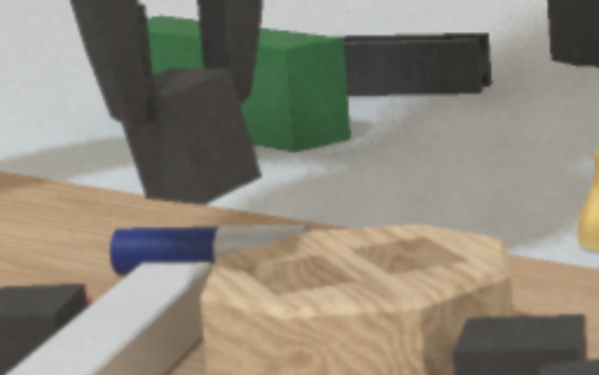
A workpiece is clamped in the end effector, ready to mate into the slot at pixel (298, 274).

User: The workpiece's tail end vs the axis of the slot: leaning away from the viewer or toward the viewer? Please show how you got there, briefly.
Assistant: If it were straight, the workpiece would be seen about 77° from end-on
It's seen about 75° from end-on
Its tail end leans 77 - 75 = 2° toward the viewer, so its leading end points away from the viewer
Final answer: Toward
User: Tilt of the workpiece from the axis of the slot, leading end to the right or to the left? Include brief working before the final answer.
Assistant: Leading end at [203, 188]
20 mm back along its center line: [171, 86]
If it were straight, that would be at [193, 81]
The difference has a component of 22.3 px to the left
At about 5.58 px/mm, that's 22.3 / 5.58 = 4.0 mm
Its tail end leans asin(4.0 / 20) = 12° that way, so its leading end points to the right
Final answer: Right
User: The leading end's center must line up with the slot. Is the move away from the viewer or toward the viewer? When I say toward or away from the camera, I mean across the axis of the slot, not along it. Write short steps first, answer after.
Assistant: Leading end at [203, 188], slot at [298, 274]
Gap along the axis ≈ 16.0 mm
Pushed straight in, it lands at [211, 271]
Its miss has a component of 11.1 px away from the viewer
Scale that way ≈ 1.41 px/mm
Offset = 11.1 / 1.41 = 7.9 mm
Final answer: Toward
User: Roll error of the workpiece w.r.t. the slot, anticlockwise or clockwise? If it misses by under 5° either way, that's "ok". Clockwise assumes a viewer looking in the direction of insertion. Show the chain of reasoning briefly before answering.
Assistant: Across its leading end, its midline runs from [174, 202] to [232, 174]
Matched to the slot, that would run from [169, 200] to [237, 175]
So it's rolled about 18° anticlockwise
Final answer: Anticlockwise
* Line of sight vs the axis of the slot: 75°
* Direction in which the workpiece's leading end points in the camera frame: [0.25, 0.93, 0.27]
